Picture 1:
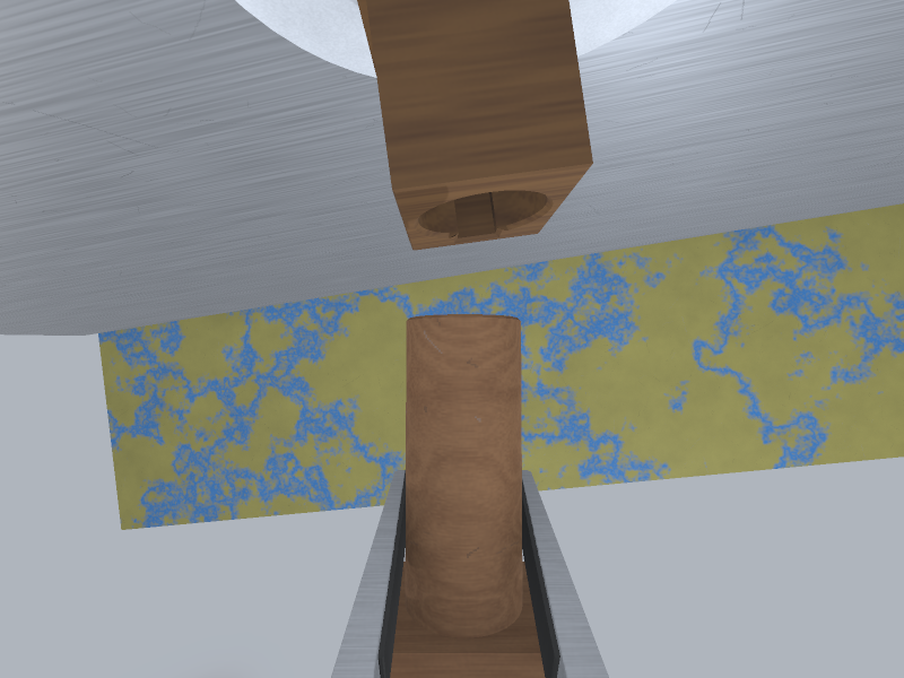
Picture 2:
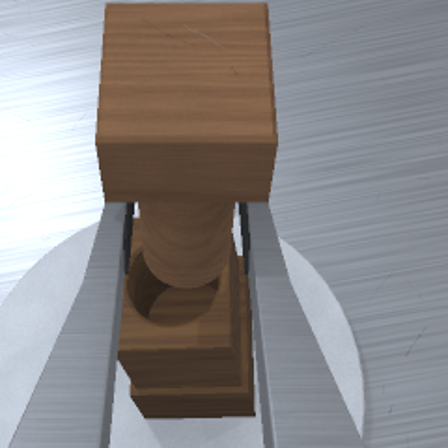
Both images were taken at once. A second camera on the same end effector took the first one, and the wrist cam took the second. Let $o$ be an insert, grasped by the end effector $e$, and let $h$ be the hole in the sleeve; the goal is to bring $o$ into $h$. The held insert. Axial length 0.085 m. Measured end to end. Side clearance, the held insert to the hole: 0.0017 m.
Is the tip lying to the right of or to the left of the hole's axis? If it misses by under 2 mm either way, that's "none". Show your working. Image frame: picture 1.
Tip at (463, 319), hole at (482, 217)
Gap along the axis ≈ 21.1 mm
Pushed straight in, it lands at (449, 222)
Its miss has a component of 33.3 px left
Scale that way ≈ 4.64 px/mm
Offset = 33.3 / 4.64 = 7.2 mm
=> Left

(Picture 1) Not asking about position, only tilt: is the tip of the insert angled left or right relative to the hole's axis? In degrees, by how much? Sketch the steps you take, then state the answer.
Tip at (463, 319)
50 mm back along its center line: (463, 556)
If it were straight, that would be at (496, 552)
The difference has a component of 32.2 px left
At about 4.72 px/mm, that's 32.2 / 4.72 = 6.8 mm
Its tail end leans asin(6.8 / 50) = 8° that way, so its tip points right
=> 8° right

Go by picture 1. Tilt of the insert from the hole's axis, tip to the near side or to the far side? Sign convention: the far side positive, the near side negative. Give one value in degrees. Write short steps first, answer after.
If it were straight, the insert would be seen about 86° from end-on
It's seen about 85° from end-on
Its tail end leans 86 - 85 = 1° to the near side, so its tip points to the far side
=> +1

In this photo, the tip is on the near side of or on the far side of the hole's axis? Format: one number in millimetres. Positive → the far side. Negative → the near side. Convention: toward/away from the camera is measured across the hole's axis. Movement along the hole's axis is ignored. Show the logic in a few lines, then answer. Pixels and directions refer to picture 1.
Picture 1: tip at (463, 319), hole at (482, 217)
Picture 2: tip at (186, 246), hole at (172, 278)
Let g be the gap along the axis, d the offset away from picture 1's camera, and s the offset to the right in picture 1
s ≈ -7.2 mm
In picture 1 it looks 20.0 mm out along the axis: 0.96 g + 0.29 d + 0.01 s = 20.0
In picture 2 it looks 6.4 mm out along the axis: 0.41 g + 0.88 d + 0.25 s = 6.4
Solving: g = 21.1 mm, d = -0.5 mm
=> -0.5

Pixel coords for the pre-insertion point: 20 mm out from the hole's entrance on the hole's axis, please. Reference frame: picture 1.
(495, 309)

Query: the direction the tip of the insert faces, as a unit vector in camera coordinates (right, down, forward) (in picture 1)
[0.00, -1.00, 0.03]

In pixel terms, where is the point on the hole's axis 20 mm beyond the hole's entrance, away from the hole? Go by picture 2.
(161, 249)

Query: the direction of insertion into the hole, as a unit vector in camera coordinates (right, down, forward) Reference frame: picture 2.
[0.14, 0.60, 0.79]

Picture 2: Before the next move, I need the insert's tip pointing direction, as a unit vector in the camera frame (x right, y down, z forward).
[0.00, 0.60, 0.80]

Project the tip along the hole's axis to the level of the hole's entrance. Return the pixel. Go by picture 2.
(196, 277)

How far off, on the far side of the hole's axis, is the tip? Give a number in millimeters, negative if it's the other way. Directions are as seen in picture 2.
-2.3

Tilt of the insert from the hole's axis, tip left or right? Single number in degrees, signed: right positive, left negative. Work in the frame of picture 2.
-7

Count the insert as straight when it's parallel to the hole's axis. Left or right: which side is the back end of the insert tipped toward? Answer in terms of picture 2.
Right
